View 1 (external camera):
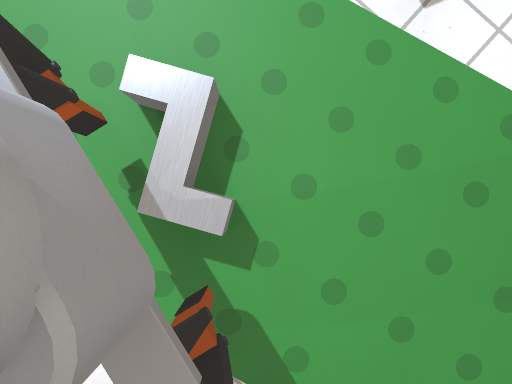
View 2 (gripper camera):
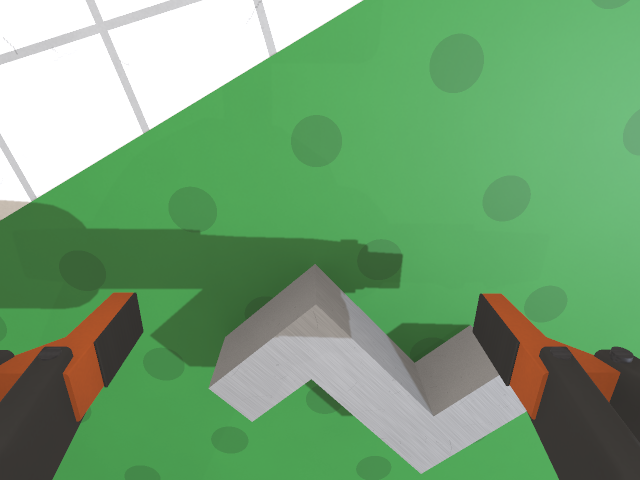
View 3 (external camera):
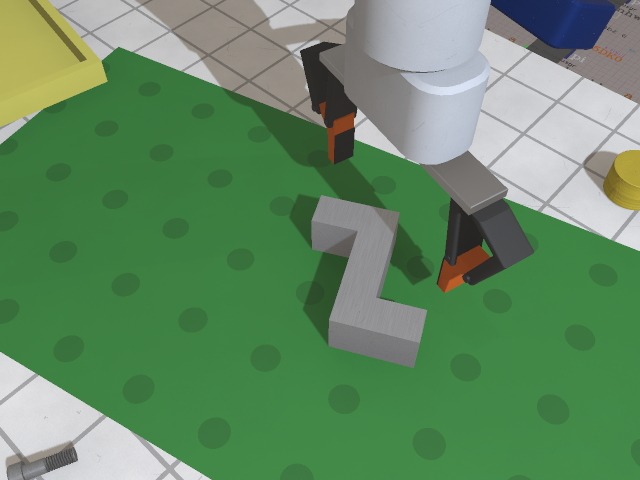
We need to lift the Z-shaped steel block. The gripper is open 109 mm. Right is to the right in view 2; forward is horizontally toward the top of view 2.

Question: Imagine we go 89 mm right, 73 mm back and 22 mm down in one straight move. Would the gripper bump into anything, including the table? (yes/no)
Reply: yes
